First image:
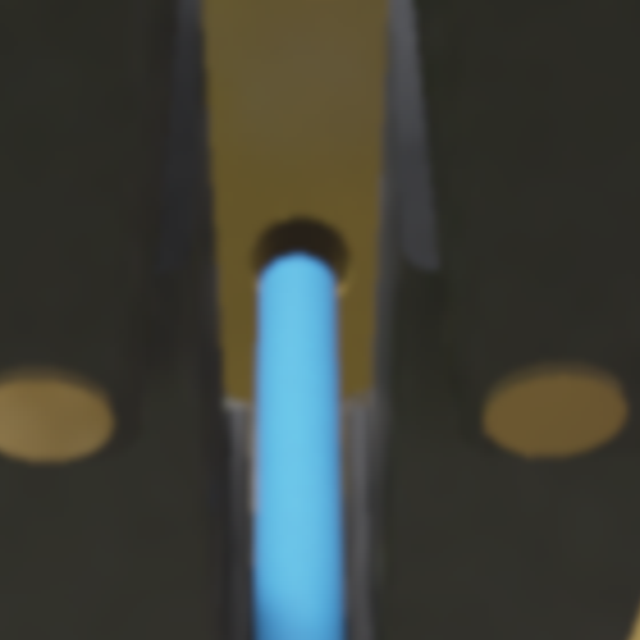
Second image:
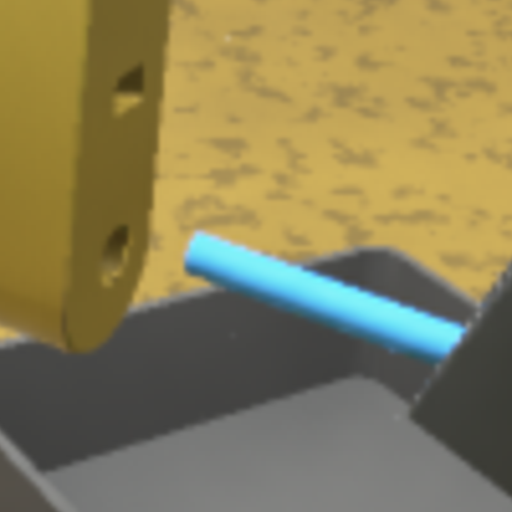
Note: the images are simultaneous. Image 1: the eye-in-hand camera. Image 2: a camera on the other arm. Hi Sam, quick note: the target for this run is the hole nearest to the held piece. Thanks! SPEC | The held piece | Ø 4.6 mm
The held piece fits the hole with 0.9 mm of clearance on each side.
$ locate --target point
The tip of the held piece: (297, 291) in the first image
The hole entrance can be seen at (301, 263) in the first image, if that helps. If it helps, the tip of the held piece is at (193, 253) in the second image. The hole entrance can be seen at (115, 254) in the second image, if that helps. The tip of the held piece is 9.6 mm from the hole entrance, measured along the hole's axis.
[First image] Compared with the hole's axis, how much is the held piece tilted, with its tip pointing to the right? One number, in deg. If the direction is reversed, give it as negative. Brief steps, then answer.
Tip at (297, 291)
30 mm back along its center line: (299, 602)
If it were straight, that would be at (281, 575)
The difference has a component of 19.6 px to the right
At about 18.98 px/mm, that's 19.6 / 18.98 = 1.0 mm
Its rear end leans asin(1.0 / 30) = 2° that way, so its tip points to the left
Final answer: -2
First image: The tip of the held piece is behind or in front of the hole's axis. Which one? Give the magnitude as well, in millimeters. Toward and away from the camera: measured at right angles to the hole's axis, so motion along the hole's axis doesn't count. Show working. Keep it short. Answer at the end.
The first image: tip at (297, 291), hole at (301, 263)
The second image: tip at (193, 253), hole at (115, 254)
Let g be the gap along the axis, d the offset away from the first image's camera, and s the offset to the right in the first image
s ≈ -0.1 mm
In the first image it looks 1.7 mm out along the axis: 0.47 g + 0.88 d = 1.7
In the second image it looks 8.2 mm out along the axis: 0.92 g + 0.19 d + 0.35 s = 8.2
Solving: g = 9.6 mm, d = -3.2 mm
Final answer: in front, 3.2 mm
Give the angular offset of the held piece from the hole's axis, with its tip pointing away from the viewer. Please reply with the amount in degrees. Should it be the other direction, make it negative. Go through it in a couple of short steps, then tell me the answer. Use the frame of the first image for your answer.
Tip at (297, 291)
30 mm back along its center line: (299, 602)
If it were straight, that would be at (281, 575)
The difference has a component of 26.0 px away from the viewer
At about 15.48 px/mm, that's 26.0 / 15.48 = 1.7 mm
Its rear end leans asin(1.7 / 30) = 3° that way, so its tip points toward the viewer
Final answer: -3
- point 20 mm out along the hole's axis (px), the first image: (292, 427)
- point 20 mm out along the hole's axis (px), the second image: (276, 308)
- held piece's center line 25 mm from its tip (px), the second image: (406, 331)
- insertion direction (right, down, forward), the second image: [-0.88, -0.22, 0.42]
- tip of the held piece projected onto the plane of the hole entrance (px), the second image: (117, 228)
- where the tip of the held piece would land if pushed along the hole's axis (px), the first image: (301, 218)
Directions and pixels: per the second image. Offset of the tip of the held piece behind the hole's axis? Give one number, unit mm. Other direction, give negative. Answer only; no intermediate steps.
-1.6
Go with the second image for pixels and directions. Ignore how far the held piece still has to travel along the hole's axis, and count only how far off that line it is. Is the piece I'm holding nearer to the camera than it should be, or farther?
It's nearer than it should be.
